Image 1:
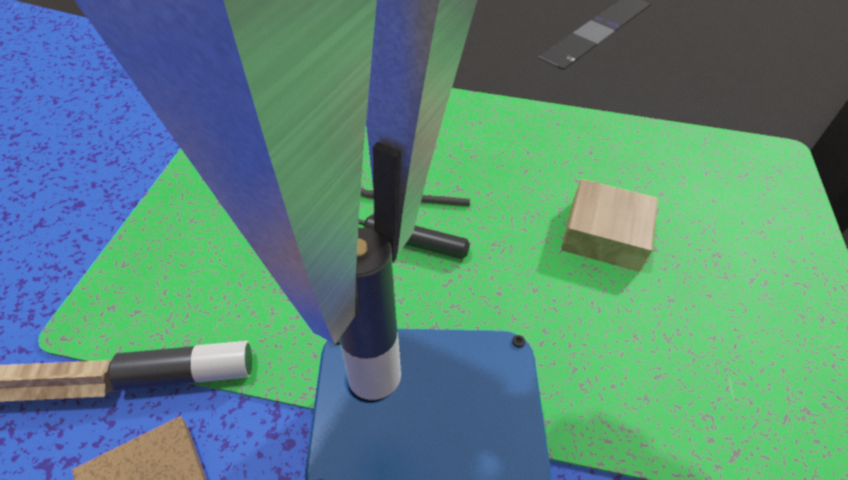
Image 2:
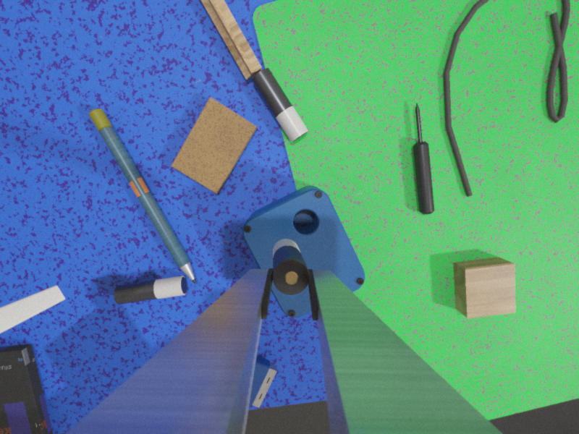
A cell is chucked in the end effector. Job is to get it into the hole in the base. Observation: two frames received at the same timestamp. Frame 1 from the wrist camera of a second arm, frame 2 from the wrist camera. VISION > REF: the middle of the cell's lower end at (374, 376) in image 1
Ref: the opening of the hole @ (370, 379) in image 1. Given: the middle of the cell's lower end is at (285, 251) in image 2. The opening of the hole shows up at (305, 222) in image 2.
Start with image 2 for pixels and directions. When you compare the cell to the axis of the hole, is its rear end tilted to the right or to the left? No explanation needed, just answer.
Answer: right

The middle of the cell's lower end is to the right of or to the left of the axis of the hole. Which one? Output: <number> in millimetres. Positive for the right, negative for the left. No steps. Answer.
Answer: -13.0

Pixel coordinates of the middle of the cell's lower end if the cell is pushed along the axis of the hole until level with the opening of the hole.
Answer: (285, 238)

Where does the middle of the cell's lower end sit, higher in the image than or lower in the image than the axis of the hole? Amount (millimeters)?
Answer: lower, 10.3 mm

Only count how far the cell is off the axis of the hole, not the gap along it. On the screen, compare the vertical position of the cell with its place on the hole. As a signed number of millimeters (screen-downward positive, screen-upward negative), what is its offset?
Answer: +10.3 mm

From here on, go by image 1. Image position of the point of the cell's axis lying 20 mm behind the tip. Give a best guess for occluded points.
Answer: (368, 334)

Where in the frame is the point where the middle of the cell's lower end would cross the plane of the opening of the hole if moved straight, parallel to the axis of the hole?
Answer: (378, 426)

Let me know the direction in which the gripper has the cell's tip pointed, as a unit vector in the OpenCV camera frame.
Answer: [0.00, 0.69, 0.73]

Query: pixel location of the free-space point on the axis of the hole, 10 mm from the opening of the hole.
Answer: (369, 364)

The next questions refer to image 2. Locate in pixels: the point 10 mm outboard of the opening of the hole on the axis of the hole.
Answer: (306, 224)

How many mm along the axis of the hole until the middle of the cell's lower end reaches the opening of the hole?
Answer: 34.4 mm

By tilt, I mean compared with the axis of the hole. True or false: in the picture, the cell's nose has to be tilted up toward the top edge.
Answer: True

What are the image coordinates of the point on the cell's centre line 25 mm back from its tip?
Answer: (288, 262)

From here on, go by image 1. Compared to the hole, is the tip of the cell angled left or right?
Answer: Right.

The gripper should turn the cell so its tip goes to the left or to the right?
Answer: So the tip goes to the left.
